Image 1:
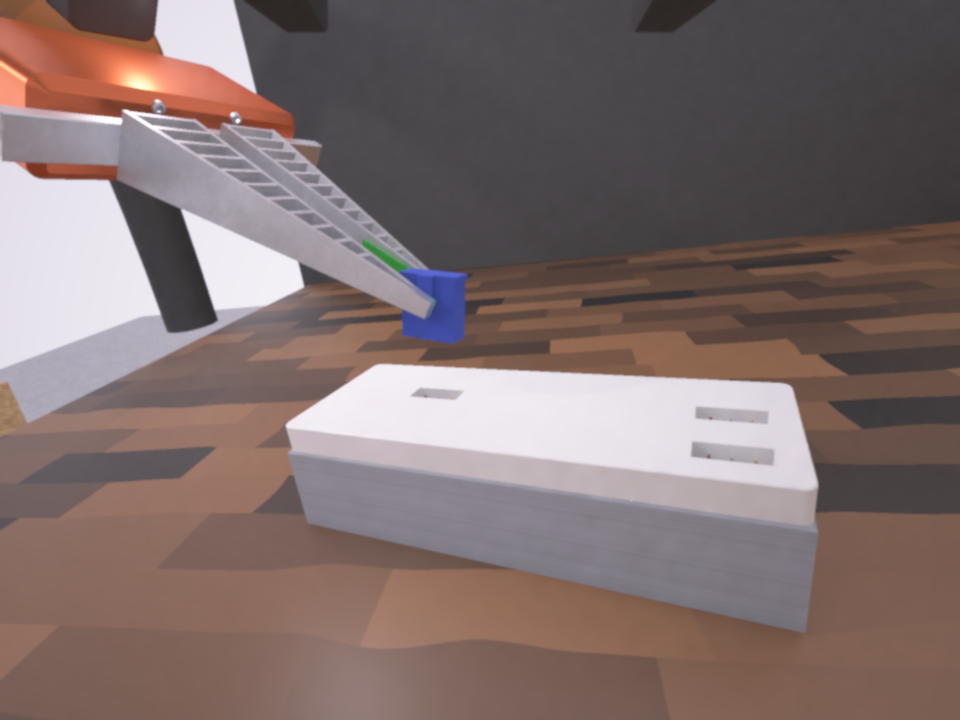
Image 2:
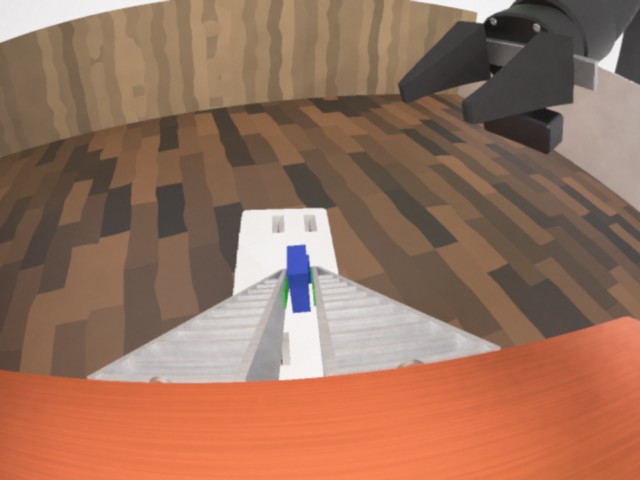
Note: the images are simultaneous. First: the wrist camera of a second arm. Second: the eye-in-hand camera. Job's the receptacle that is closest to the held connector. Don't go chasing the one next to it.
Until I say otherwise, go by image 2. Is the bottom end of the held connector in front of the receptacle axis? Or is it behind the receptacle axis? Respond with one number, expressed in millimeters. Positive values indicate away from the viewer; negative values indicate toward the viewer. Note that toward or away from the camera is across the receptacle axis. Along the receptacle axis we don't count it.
9.6
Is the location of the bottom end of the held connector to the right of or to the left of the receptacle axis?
right
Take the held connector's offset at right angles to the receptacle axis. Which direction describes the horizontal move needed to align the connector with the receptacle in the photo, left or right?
Left
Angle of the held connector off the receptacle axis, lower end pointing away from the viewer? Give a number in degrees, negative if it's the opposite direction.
-7
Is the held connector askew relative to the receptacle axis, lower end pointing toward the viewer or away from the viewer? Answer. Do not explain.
toward
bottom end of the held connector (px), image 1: (433, 336)
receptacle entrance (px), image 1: (436, 393)
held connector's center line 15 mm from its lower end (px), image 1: (433, 296)
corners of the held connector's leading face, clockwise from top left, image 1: (402, 335), (415, 330), (464, 338), (453, 344)
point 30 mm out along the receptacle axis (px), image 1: (425, 323)
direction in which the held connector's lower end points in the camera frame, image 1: [-0.03, 0.95, 0.33]
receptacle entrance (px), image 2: (281, 348)
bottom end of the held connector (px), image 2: (301, 298)
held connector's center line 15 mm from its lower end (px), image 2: (298, 273)
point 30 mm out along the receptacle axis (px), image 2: (278, 312)
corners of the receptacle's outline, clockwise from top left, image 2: (272, 332), (288, 331), (290, 365), (272, 366)
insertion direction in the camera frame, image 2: [-0.04, 0.78, 0.63]
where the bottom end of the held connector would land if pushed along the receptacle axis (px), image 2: (301, 333)
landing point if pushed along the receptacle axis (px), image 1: (444, 407)
